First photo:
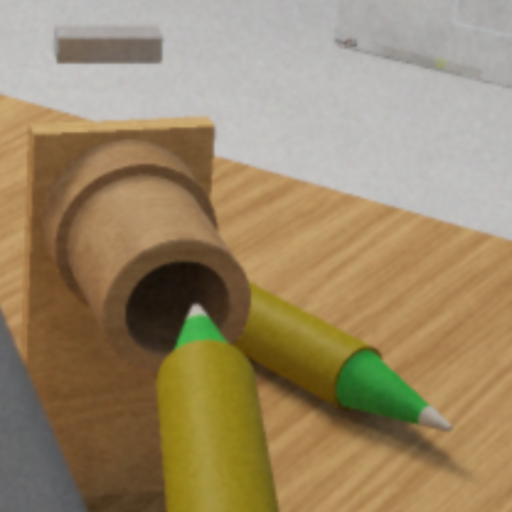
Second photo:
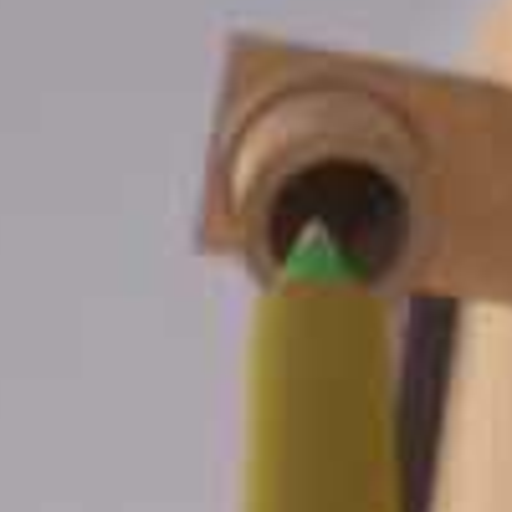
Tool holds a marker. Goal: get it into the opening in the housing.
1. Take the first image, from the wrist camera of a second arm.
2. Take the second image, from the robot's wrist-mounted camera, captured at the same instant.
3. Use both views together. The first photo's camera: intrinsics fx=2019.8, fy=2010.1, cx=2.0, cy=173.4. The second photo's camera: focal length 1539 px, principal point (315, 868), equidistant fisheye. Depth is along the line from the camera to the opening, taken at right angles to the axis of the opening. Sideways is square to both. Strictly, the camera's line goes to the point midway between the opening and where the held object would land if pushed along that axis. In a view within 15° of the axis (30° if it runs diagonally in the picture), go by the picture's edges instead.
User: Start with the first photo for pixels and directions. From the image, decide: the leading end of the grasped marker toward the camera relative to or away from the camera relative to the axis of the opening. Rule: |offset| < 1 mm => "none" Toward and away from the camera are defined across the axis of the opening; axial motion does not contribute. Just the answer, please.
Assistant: Toward

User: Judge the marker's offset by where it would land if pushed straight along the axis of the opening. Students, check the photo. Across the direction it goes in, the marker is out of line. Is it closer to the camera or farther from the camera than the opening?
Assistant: Closer

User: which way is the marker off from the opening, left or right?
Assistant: right

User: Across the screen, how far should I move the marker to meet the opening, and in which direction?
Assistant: 2.5 mm to the left

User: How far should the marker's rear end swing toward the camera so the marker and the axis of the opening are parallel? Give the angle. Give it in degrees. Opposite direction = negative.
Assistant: -7

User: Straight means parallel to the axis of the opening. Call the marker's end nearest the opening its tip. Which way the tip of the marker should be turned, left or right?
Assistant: It should be turned to the left.

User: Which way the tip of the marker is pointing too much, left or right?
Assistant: It points too much to the right.
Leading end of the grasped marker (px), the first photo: (196, 308)
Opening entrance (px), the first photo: (177, 309)
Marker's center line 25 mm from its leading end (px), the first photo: (206, 388)
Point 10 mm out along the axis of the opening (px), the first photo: (195, 339)
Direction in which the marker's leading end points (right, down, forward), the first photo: [0.03, -0.38, 0.92]
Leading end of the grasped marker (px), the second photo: (315, 227)
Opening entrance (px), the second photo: (339, 227)
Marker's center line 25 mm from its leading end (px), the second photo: (315, 340)
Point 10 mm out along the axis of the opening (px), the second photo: (344, 249)
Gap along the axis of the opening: 6.3 mm
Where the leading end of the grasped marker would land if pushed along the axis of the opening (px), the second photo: (313, 214)
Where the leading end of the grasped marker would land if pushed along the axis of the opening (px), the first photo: (185, 290)
